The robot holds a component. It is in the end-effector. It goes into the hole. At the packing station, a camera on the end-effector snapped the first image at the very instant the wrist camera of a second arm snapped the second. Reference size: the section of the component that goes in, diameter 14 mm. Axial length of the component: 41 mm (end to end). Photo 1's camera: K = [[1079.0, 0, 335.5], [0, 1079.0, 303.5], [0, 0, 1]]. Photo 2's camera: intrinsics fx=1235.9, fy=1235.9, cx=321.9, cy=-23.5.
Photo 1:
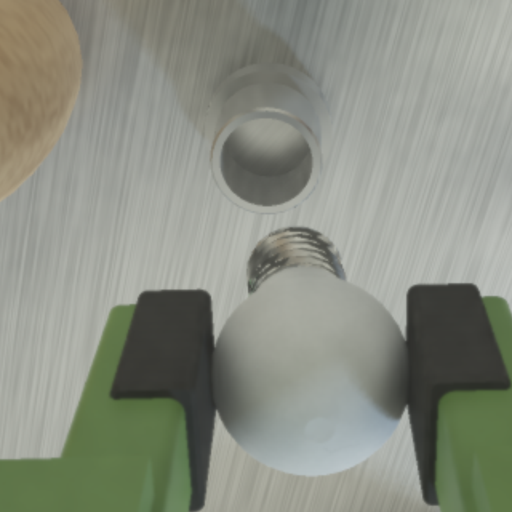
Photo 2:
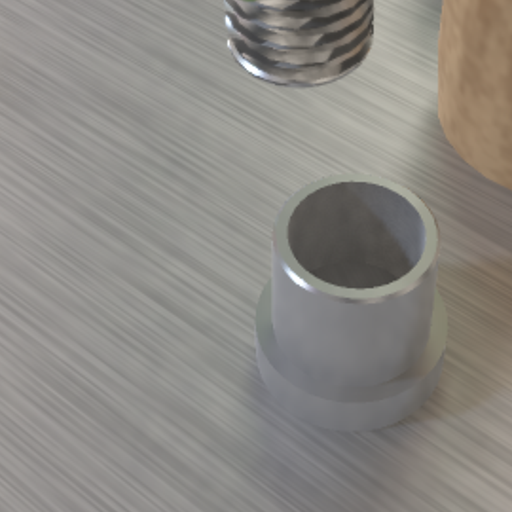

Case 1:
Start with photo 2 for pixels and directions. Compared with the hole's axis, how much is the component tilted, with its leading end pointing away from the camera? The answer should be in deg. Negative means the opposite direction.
+4
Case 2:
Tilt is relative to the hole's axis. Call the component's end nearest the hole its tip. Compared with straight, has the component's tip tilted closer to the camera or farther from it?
Farther from the camera.
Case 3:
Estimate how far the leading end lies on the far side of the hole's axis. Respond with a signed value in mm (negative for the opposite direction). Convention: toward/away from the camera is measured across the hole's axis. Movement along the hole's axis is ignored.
-2
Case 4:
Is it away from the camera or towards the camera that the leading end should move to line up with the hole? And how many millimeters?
Away, 2 mm
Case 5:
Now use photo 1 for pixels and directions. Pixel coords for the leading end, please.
x=294, y=268
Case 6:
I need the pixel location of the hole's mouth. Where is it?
x=266, y=163
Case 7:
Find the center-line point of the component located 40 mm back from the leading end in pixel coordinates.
x=319, y=426
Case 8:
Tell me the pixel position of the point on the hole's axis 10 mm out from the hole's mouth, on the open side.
x=264, y=185
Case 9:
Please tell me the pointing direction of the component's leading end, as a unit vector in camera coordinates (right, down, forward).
[-0.10, -0.46, 0.88]
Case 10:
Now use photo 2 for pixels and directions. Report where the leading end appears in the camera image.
x=300, y=38
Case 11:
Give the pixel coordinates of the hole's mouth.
x=356, y=232
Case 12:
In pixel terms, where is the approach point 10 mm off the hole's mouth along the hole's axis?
x=360, y=169
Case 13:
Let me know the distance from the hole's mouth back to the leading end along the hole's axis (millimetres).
30 mm
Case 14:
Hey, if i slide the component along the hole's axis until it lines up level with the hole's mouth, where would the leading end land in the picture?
x=297, y=247
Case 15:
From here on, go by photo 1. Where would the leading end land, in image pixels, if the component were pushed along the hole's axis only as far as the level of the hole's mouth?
x=294, y=191
